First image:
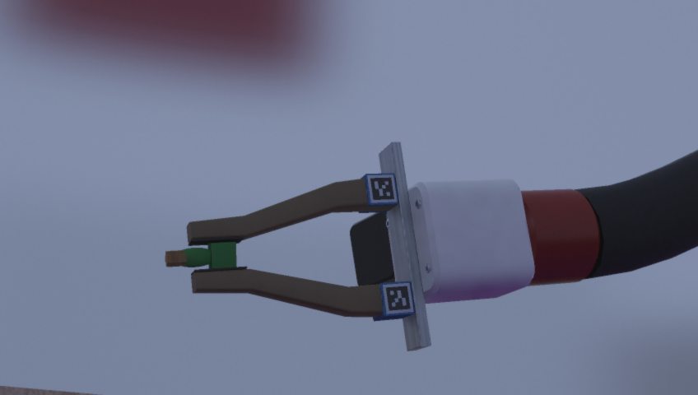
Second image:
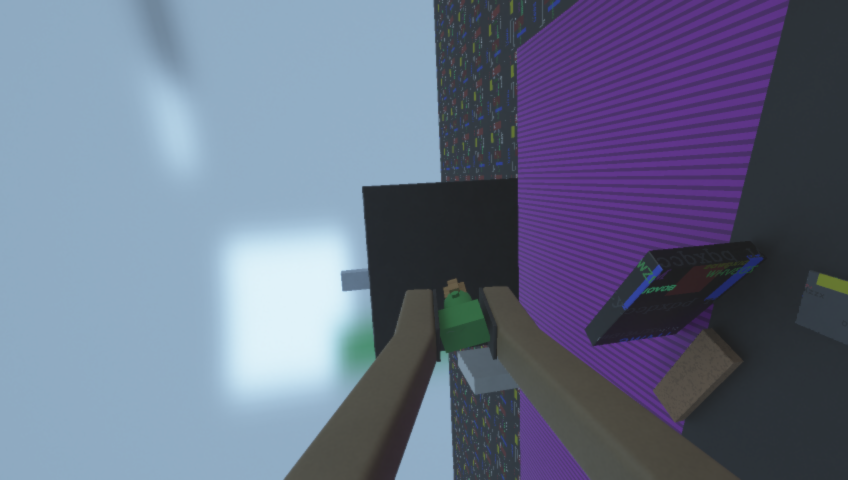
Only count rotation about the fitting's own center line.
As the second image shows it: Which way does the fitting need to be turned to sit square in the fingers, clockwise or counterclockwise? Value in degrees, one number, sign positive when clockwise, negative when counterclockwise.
15

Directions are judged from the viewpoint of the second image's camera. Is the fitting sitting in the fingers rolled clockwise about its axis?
No

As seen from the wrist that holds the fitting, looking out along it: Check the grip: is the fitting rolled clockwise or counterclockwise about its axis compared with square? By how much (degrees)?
Counterclockwise, 15°

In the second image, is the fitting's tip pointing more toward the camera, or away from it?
Away

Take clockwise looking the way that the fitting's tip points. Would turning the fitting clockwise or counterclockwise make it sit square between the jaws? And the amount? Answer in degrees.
Clockwise, 15°
